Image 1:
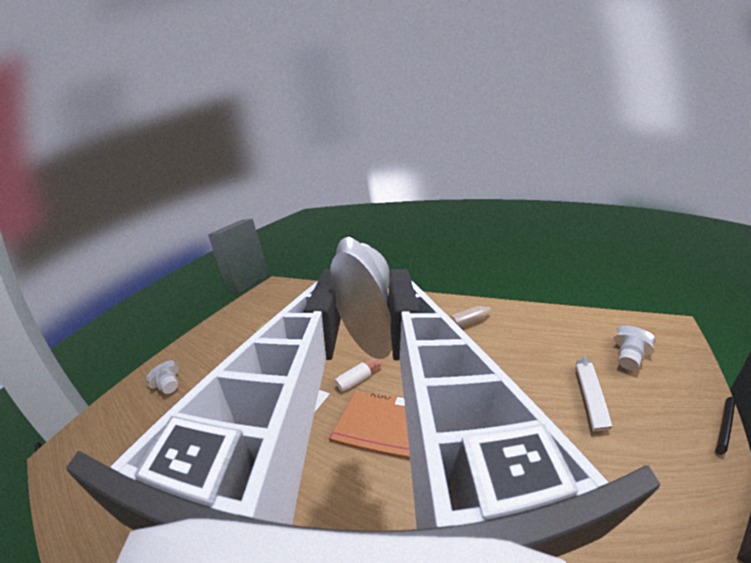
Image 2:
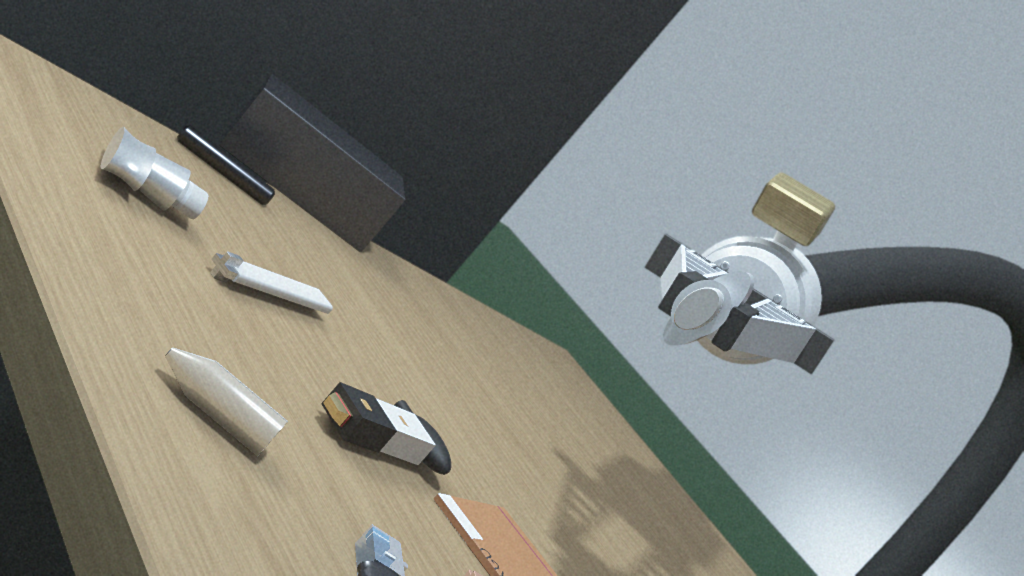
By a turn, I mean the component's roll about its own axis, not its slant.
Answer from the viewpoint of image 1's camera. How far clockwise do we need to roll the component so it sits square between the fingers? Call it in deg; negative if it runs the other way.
18
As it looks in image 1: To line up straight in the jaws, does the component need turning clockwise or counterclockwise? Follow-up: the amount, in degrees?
clockwise, 18°
